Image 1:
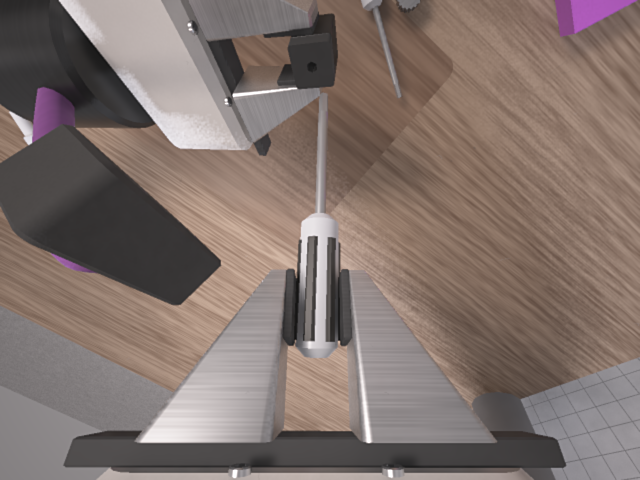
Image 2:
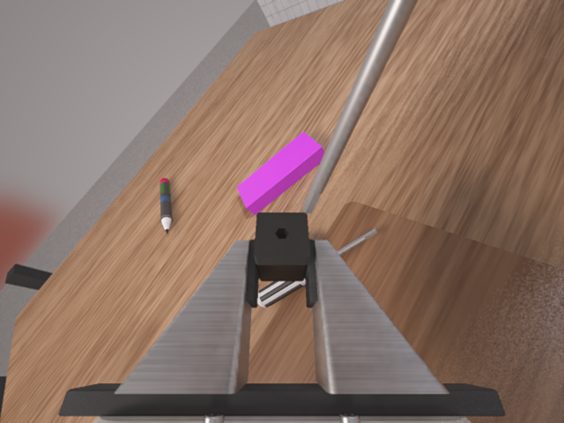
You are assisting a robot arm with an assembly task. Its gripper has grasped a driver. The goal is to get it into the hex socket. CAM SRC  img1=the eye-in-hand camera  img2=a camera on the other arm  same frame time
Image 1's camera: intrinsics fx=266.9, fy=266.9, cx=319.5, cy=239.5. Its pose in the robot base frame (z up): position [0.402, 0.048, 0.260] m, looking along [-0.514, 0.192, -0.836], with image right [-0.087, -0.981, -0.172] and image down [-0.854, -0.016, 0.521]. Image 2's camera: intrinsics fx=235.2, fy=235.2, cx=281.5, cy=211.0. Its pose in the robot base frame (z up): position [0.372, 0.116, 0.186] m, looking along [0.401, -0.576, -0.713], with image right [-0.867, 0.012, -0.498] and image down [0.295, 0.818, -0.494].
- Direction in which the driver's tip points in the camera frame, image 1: [0.03, -0.95, 0.30]
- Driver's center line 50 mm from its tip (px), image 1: (320, 197)
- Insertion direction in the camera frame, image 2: [0.00, 0.58, 0.82]
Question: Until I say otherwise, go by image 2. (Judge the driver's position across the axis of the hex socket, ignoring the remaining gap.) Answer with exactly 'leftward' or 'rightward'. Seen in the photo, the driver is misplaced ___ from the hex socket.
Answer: rightward
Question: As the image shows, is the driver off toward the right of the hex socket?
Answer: Yes
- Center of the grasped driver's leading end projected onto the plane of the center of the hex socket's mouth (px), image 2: (305, 221)
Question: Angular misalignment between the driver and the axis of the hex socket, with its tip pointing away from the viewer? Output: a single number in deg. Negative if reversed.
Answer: -4
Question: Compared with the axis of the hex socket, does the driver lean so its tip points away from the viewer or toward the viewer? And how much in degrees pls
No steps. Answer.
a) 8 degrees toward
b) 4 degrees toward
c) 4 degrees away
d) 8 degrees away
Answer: b
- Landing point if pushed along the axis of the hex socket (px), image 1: (325, 85)
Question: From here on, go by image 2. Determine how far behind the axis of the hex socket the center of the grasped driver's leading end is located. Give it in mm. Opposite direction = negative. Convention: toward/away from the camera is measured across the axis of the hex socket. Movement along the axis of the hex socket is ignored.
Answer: 6
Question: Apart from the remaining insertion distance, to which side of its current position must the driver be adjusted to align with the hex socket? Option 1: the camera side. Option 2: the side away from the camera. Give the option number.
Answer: 1
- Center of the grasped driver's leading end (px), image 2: (307, 209)
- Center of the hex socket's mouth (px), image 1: (311, 67)
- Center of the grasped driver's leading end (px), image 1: (323, 95)
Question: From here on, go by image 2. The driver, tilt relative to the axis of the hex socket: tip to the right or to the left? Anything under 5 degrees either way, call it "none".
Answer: Left
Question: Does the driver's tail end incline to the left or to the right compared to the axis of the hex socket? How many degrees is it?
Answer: Right, 11 degrees
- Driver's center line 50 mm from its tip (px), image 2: (390, 29)
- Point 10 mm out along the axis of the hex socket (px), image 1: (309, 80)
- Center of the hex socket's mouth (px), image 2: (282, 233)
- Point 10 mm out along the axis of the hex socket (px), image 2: (282, 217)
